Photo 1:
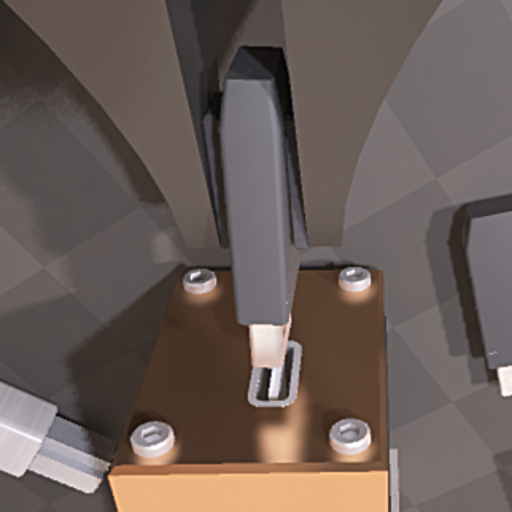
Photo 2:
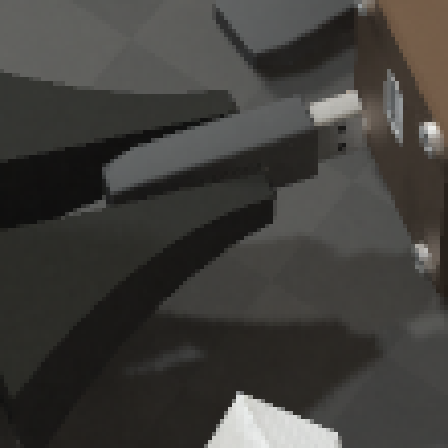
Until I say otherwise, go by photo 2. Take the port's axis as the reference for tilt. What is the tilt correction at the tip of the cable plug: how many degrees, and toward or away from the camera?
2.1° away from the camera
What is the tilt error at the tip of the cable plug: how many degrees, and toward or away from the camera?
2.1° toward the camera
